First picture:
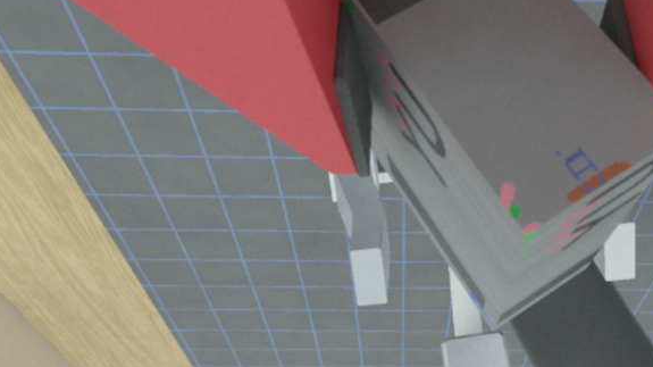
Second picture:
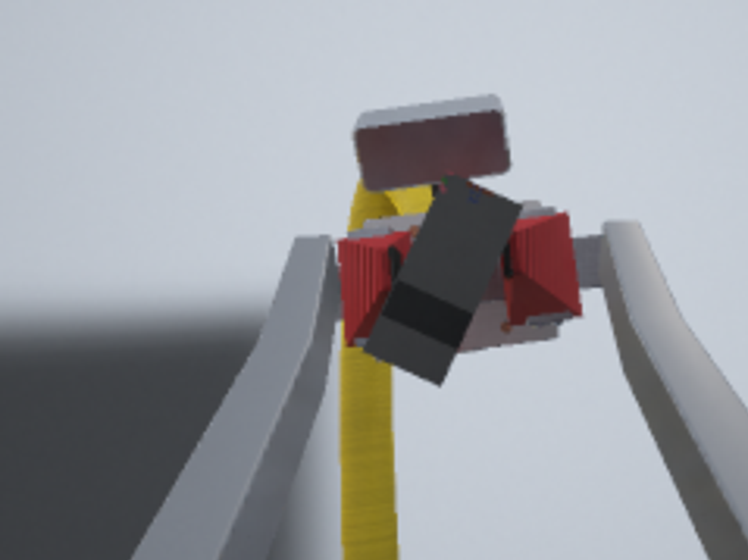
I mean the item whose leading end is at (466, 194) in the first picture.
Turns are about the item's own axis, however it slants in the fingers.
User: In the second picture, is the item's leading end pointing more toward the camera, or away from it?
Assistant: Toward
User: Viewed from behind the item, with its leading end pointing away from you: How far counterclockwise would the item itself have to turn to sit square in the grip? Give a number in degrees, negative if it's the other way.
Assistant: -31
